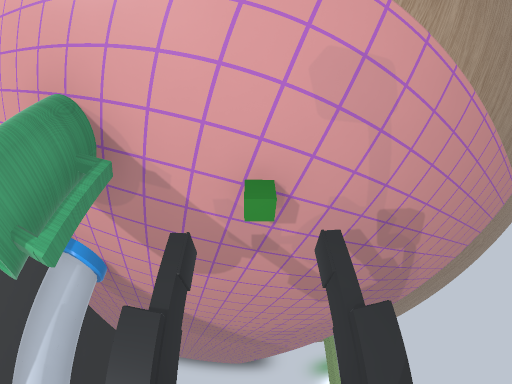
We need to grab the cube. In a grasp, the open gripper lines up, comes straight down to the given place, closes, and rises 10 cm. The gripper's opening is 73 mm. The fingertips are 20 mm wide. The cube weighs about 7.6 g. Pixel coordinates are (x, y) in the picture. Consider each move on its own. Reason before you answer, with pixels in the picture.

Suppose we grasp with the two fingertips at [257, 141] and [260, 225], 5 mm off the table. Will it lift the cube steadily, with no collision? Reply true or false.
Way in: clear.
The fingers overlap it by 15 mm from their tips.
Width at the pads: 19 mm
Once gripped, the pads press on it head-on.
Weight: about 7.6 g
Center of mass: [259, 200], 1 mm horizontally from the middle of where it's gripped
The pads can hold that.
Answer: true

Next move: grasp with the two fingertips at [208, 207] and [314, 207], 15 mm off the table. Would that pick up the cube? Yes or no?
Way in: clear.
The fingers overlap it by 6 mm from their tips.
Width at the pads: 19 mm
Once gripped, the pads press on it head-on.
Weight: about 7.6 g
Center of mass: [259, 200], 3 mm horizontally from the middle of where it's gripped
The pads can hold that.
Answer: Yes
